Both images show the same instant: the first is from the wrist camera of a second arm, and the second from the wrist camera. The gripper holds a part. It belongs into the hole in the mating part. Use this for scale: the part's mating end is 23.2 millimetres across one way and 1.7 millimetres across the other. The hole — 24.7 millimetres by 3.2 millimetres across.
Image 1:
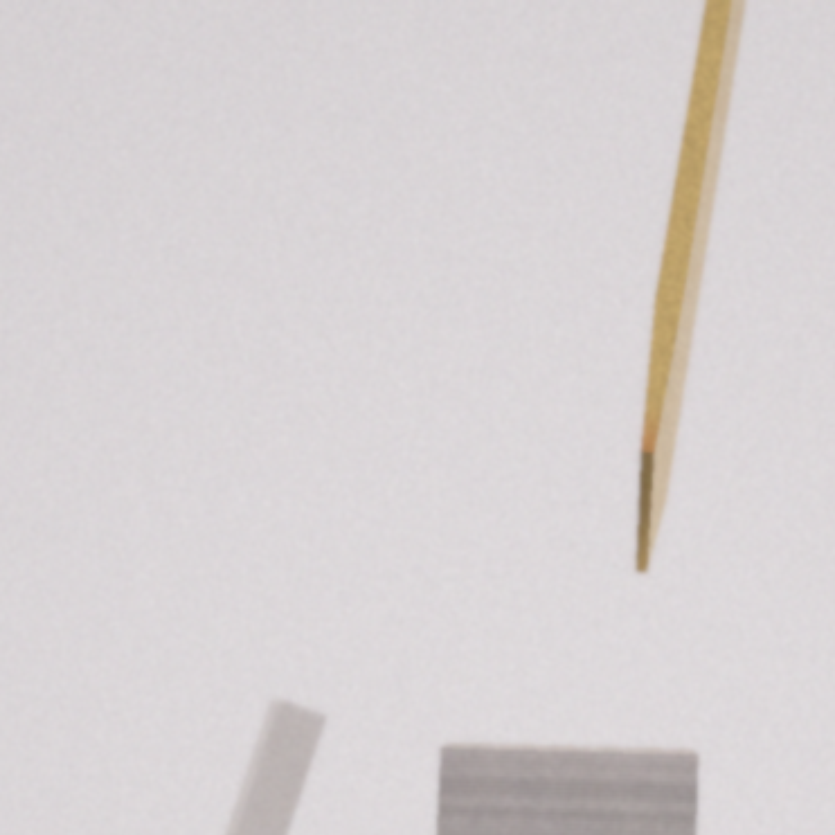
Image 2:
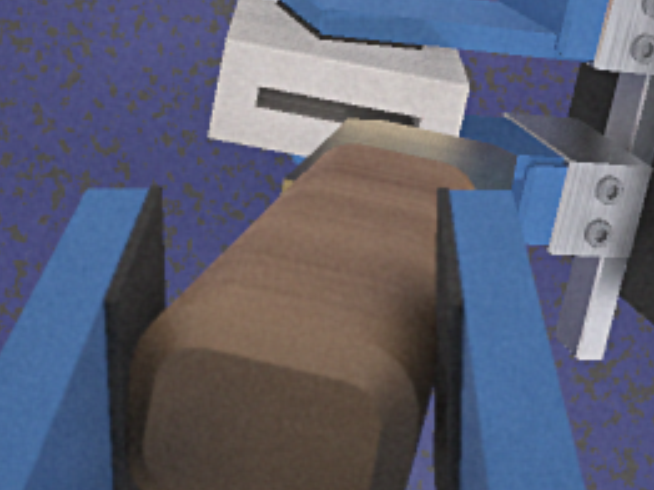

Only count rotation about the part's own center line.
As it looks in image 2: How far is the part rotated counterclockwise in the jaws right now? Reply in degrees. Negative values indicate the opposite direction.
-11

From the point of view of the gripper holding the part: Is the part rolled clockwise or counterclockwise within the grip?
Clockwise
